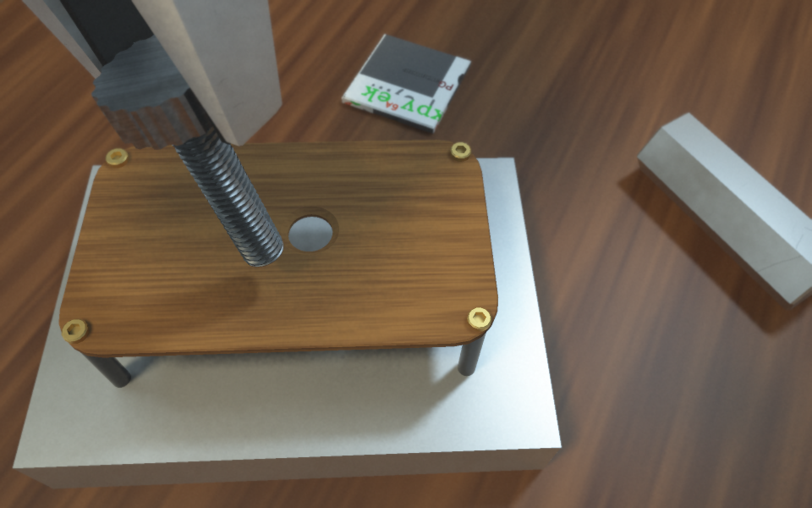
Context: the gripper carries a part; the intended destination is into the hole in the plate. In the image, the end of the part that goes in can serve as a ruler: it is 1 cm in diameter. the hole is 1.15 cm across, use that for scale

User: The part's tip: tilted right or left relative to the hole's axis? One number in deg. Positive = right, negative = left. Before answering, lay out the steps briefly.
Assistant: Tip at (264,251)
50 mm back along its center line: (160,72)
If it were straight, that would be at (216,95)
The difference has a component of 52.2 px left
At about 6.03 px/mm, that's 52.2 / 6.03 = 8.7 mm
Its top leans asin(8.7 / 50) = 10° that way, so its tip points right
Answer: 10
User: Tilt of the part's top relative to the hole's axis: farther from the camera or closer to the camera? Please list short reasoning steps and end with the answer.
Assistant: Tip at (264,251)
50 mm back along its center line: (160,72)
If it were straight, that would be at (216,95)
The difference has a component of 40.8 px farther from the camera
At about 4.11 px/mm, that's 40.8 / 4.11 = 9.9 mm
Its top leans asin(9.9 / 50) = 11° that way, so its tip points closer to the camera
Answer: farther
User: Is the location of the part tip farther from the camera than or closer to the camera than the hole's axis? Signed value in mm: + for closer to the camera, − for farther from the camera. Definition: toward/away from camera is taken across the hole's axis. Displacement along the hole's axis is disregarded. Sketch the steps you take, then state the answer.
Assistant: Tip at (264,251), hole at (309,230)
Gap along the axis ≈ 11.1 mm
Pushed straight in, it lands at (271,275)
Its miss has a component of 35.1 px closer to the camera
Scale that way ≈ 3.35 px/mm
Offset = 35.1 / 3.35 = 10.5 mm
Answer: 10.5
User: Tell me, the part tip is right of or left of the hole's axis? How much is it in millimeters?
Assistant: 11.8 mm left
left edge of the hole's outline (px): (287,235)
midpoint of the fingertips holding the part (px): (199,108)
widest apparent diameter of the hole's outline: 45 px
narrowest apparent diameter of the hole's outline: 37 px
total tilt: 15°
